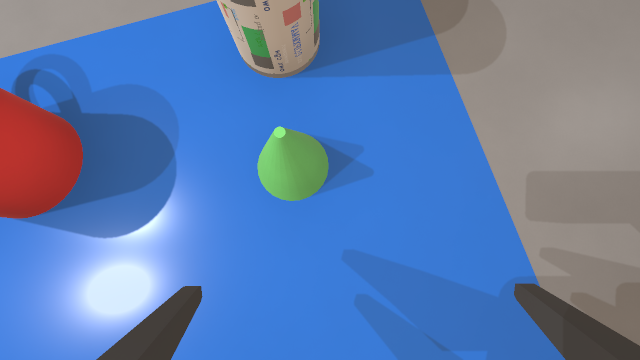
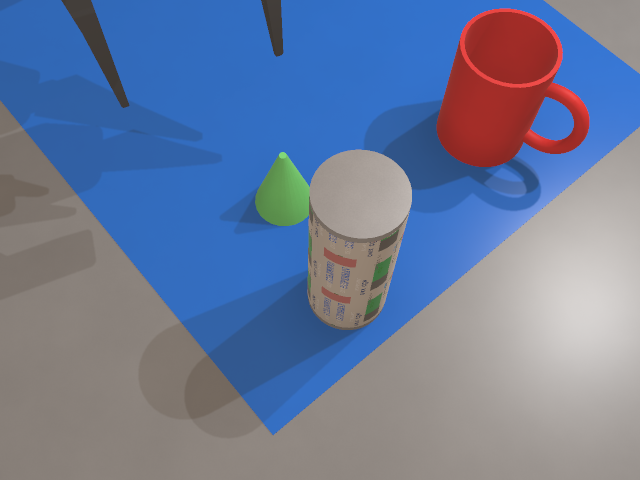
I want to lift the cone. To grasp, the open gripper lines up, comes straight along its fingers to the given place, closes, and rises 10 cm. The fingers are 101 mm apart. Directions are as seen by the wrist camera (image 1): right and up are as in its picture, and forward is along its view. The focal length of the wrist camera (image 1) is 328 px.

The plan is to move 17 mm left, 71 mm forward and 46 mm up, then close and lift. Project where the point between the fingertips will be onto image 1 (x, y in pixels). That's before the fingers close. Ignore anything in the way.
[311, 160]

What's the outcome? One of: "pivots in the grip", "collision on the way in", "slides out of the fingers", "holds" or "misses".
holds
